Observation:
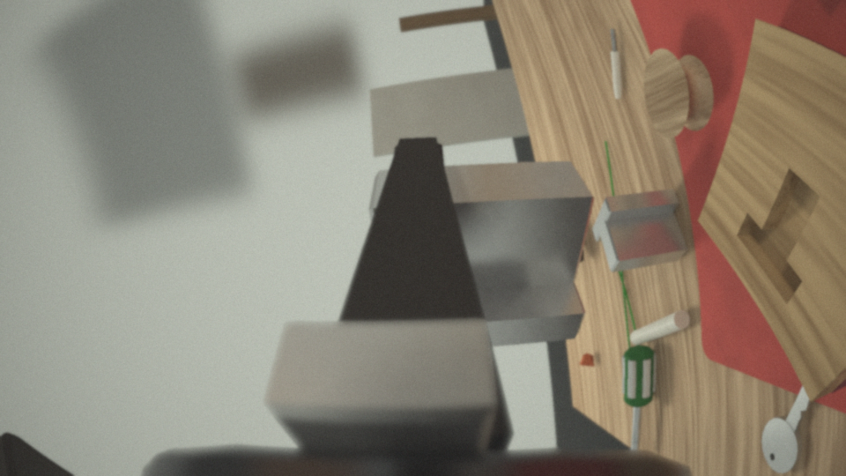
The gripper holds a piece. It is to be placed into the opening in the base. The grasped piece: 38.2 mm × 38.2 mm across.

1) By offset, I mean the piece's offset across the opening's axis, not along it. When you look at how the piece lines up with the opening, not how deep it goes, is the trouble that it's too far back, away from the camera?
No
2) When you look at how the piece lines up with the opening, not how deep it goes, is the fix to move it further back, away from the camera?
Yes
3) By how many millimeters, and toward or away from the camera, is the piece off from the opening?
1 mm toward the camera.
